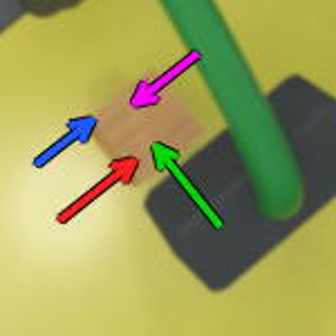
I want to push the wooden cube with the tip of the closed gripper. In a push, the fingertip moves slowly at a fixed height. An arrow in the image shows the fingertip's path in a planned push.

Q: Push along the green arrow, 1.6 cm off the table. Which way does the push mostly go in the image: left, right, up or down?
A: up

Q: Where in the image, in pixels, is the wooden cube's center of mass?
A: (142, 129)

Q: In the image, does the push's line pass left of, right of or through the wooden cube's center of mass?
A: Through it

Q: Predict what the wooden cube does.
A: It slides along with almost no turn.
